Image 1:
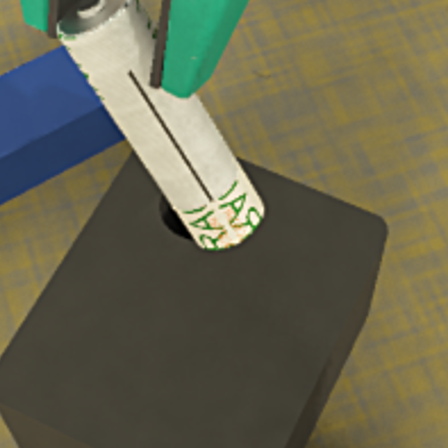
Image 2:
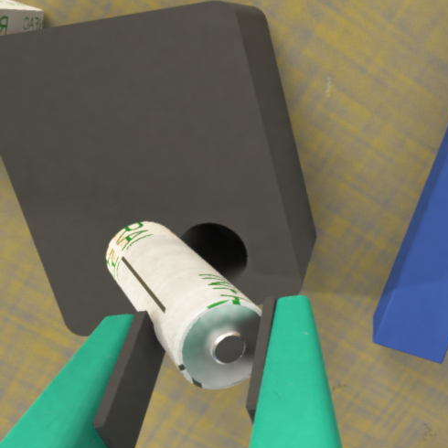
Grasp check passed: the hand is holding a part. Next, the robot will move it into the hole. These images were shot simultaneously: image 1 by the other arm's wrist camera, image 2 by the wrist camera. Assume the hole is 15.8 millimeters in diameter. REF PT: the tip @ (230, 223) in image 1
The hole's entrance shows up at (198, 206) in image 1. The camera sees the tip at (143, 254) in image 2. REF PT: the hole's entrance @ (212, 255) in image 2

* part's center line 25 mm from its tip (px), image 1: (167, 124)
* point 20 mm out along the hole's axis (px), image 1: (194, 150)
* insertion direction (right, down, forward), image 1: [-0.01, 0.47, 0.88]
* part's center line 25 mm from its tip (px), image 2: (178, 292)
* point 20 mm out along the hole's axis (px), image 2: (186, 290)
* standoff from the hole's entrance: 10.4 mm
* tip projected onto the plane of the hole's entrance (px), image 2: (159, 238)
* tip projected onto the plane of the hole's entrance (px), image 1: (230, 249)
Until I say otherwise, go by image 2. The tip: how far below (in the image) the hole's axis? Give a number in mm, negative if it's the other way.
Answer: -4.4
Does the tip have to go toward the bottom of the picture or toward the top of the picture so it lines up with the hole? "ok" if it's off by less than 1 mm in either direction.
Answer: down
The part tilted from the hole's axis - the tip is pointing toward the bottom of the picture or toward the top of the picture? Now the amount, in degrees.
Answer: 0°
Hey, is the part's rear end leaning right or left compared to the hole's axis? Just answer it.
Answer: right
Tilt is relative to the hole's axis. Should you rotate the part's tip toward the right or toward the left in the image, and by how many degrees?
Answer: Toward the right, 32°
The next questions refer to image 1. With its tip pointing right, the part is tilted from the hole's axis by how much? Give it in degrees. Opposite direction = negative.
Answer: 25
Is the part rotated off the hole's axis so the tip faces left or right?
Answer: right
